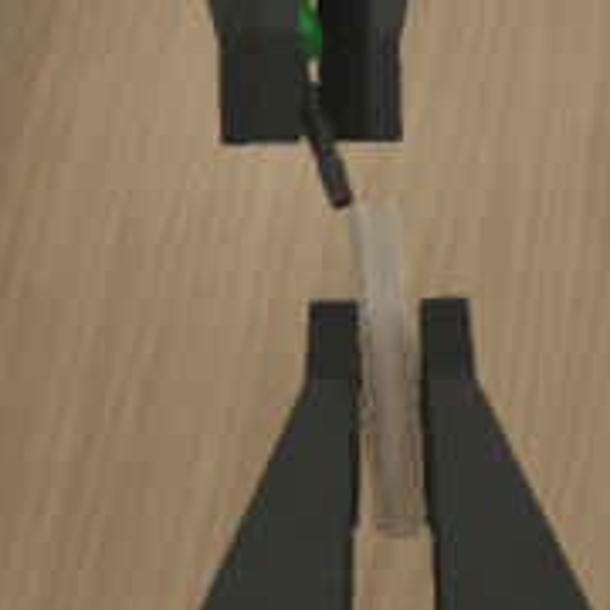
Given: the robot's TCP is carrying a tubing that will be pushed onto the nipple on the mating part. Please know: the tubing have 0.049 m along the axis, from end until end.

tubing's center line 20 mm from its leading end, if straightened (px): (416,329)
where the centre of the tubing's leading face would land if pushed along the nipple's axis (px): (366,195)

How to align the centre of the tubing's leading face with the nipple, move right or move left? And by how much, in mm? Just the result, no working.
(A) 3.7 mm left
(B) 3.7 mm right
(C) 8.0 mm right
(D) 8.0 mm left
A

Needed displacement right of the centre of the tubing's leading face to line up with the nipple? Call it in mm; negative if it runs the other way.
-3.7

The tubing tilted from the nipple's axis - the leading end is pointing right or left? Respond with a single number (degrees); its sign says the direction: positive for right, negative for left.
12.8
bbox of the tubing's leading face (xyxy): [346, 199, 398, 224]
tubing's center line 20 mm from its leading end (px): (384,335)
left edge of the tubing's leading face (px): (347,215)
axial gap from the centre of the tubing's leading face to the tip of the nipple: 3.0 mm
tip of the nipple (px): (343,203)
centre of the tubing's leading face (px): (372,212)
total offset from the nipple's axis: 3.7 mm
